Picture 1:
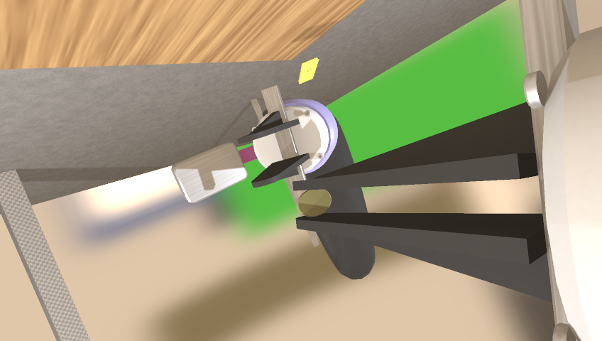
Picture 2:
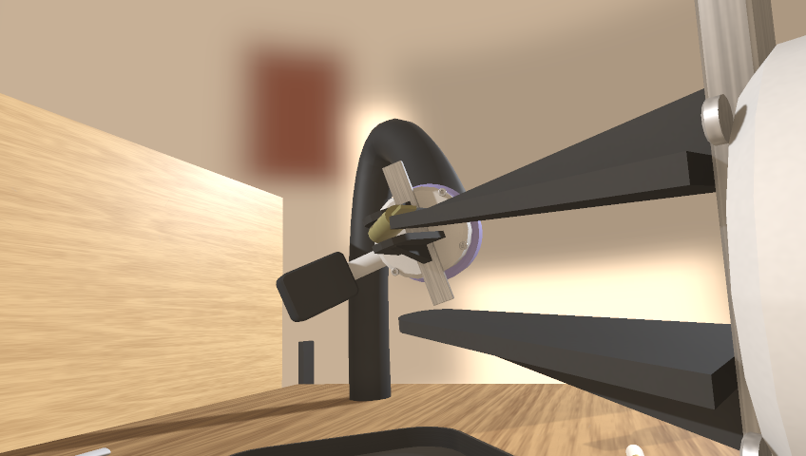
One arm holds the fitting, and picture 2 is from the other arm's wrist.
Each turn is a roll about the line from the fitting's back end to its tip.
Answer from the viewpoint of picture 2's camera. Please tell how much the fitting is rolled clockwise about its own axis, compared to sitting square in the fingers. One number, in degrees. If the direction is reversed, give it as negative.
18
